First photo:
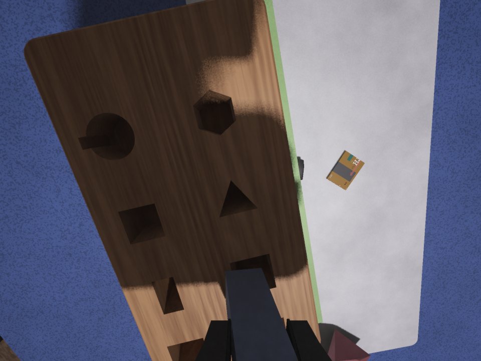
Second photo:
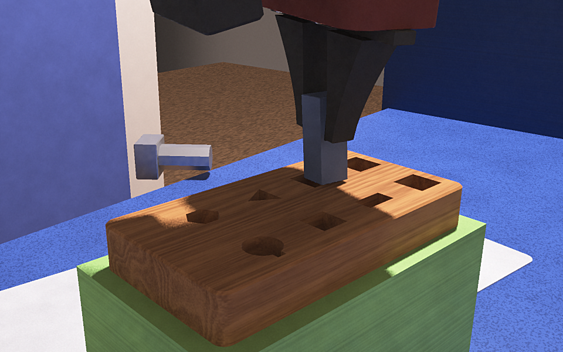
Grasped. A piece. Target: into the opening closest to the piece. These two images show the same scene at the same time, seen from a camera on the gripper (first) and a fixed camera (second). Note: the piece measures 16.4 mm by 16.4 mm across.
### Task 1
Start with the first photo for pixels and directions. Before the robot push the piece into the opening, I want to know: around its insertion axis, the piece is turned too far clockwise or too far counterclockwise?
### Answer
Too far clockwise
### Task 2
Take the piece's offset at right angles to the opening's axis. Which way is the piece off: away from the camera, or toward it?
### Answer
away
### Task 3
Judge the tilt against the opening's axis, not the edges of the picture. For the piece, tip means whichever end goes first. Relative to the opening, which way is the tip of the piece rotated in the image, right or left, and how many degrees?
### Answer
Left, 4 degrees
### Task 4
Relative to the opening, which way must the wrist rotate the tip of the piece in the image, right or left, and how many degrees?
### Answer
Right, 4 degrees
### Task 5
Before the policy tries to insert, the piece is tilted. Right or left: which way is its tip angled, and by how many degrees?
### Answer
Left, 4 degrees
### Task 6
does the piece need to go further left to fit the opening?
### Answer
no
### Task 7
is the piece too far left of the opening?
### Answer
yes
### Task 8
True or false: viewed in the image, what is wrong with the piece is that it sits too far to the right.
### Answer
False
